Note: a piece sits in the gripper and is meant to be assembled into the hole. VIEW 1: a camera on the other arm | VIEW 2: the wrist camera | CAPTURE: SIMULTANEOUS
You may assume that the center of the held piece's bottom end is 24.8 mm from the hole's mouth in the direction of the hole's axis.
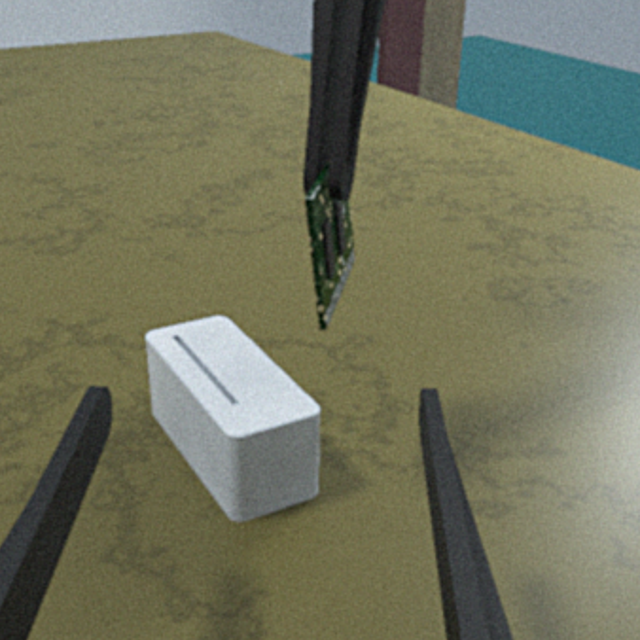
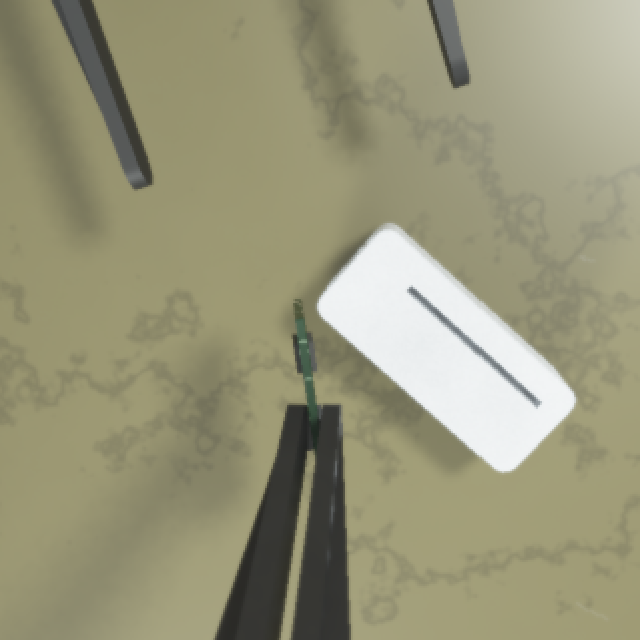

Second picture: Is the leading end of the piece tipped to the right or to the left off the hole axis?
Left
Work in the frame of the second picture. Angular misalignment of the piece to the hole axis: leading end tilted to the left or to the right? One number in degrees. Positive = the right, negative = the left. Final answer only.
-6.7
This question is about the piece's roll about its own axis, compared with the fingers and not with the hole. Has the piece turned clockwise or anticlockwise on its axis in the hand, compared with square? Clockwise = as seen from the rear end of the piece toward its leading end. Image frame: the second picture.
Anticlockwise
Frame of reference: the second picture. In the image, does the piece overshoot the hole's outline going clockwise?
Yes.
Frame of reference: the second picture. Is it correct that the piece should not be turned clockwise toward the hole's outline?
Yes
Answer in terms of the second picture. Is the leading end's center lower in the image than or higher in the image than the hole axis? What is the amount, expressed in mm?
5.4 mm lower
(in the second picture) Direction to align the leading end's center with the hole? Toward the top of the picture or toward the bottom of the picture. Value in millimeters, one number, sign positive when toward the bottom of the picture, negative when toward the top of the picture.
-5.4
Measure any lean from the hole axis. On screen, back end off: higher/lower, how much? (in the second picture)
Higher, 1.6°
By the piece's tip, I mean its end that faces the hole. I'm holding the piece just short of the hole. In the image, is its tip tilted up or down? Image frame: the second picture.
Down
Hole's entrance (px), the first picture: (203, 367)
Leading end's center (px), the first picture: (338, 293)
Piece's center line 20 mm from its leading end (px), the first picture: (331, 214)
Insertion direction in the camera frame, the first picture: [-0.03, 0.86, 0.50]
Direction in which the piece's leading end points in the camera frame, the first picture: [0.09, 0.86, 0.50]
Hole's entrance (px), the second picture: (475, 347)
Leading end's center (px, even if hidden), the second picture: (310, 397)
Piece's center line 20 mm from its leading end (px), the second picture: (314, 419)
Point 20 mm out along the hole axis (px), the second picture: (482, 365)
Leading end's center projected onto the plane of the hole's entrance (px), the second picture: (320, 371)
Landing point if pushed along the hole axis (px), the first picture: (335, 381)
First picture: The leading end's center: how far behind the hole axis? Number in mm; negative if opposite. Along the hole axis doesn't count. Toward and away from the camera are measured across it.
-7.6
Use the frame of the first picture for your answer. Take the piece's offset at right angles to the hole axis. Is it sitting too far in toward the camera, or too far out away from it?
Too far in toward the camera
